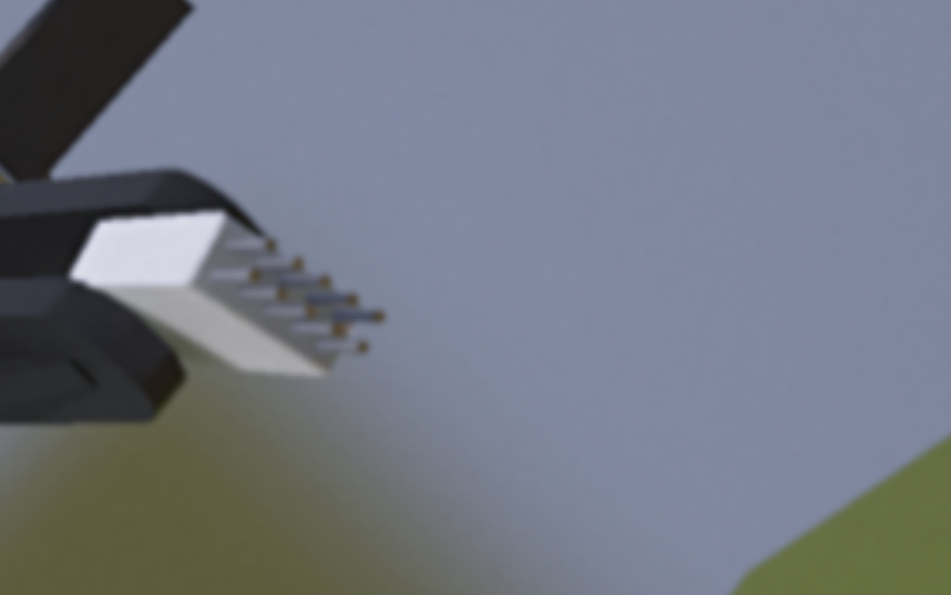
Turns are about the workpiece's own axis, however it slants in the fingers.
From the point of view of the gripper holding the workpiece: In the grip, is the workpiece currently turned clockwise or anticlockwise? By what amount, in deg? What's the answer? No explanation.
Clockwise, 13 degrees
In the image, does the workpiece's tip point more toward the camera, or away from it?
Toward
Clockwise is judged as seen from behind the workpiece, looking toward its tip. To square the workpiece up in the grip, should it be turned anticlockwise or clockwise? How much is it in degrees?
Anticlockwise, 13 degrees
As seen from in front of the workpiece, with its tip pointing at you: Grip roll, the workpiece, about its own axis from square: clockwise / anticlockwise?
Anticlockwise
